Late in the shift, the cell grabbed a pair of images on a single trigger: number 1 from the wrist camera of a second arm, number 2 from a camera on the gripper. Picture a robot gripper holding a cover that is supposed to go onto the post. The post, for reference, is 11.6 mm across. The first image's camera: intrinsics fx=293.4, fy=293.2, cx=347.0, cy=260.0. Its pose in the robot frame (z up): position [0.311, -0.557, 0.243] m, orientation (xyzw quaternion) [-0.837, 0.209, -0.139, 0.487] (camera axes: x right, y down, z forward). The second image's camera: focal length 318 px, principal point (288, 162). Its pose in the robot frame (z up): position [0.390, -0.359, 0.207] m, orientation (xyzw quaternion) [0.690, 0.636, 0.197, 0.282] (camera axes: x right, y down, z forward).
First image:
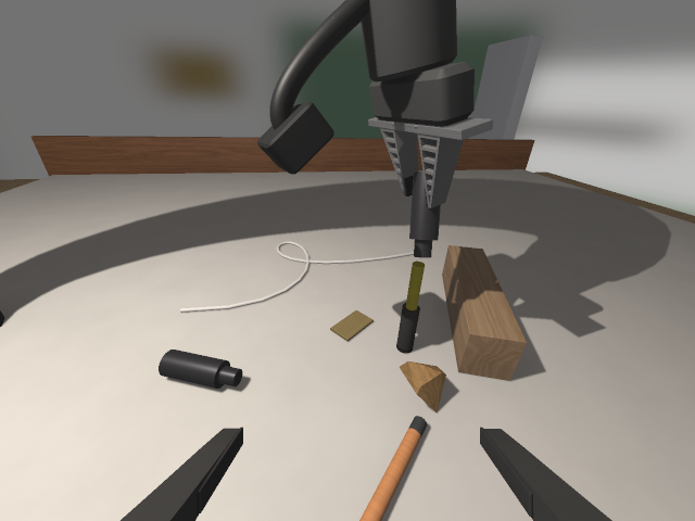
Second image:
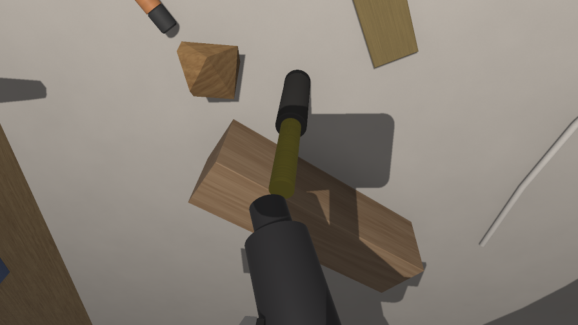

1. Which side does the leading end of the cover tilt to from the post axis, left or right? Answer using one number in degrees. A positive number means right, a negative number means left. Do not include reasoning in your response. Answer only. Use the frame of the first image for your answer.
6

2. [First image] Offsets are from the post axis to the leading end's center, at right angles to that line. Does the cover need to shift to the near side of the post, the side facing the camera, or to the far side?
far

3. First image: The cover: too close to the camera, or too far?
Too close

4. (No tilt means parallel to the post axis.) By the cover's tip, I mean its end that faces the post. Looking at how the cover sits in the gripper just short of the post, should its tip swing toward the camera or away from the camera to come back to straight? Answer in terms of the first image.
Its tip should swing 22° away from the camera.

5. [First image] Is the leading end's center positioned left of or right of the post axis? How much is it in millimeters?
right, 2.3 mm

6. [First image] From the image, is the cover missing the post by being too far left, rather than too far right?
No

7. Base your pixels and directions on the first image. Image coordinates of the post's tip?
(418, 264)

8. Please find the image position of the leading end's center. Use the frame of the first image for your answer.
(422, 257)

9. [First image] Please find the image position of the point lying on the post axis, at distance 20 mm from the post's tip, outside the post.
(421, 245)

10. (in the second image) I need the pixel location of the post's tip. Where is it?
(281, 190)

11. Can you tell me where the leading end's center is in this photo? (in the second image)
(267, 205)

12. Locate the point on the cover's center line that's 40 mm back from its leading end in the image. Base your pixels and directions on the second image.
(294, 301)

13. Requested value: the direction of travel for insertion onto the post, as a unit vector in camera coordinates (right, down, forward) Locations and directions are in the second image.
[0.09, -0.64, 0.76]

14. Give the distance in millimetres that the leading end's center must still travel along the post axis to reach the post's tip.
10.3 mm

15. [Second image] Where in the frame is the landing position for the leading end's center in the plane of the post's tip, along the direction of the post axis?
(270, 187)

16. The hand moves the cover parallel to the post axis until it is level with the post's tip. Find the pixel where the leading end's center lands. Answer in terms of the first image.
(420, 266)
